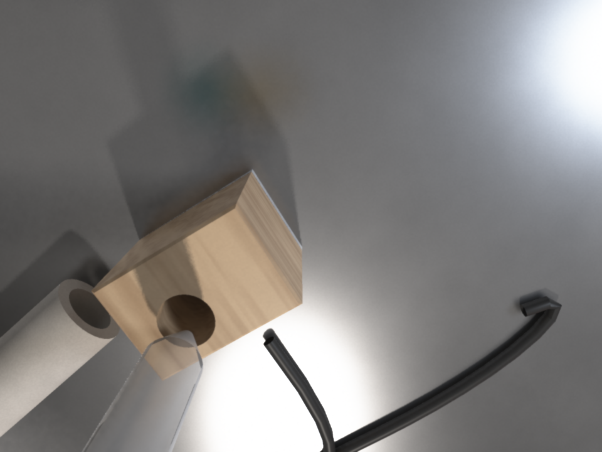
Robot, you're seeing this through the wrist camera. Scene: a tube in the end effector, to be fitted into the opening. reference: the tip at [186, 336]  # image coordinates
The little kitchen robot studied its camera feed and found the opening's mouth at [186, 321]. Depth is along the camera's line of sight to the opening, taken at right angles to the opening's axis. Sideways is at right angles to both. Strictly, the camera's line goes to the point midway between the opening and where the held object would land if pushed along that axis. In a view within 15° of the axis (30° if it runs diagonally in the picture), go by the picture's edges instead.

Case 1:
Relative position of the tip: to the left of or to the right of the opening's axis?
right
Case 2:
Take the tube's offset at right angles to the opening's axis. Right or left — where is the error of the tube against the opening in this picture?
Right
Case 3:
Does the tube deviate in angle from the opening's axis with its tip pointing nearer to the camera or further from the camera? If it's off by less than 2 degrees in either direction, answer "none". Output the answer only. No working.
none
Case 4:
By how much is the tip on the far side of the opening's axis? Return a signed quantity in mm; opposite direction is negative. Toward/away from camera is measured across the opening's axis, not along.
4.8
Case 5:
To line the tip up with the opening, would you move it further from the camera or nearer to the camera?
nearer
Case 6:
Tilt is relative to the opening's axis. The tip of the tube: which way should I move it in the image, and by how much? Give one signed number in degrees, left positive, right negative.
2°
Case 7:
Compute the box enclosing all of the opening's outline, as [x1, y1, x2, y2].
[156, 294, 215, 347]
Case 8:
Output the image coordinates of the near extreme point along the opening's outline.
[196, 296]
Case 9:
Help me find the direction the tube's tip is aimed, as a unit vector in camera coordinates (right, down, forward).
[0.04, -0.30, 0.95]
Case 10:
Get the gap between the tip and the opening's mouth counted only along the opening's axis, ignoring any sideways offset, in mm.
1.2 mm
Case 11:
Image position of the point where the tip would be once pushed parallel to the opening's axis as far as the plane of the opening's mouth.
[187, 334]
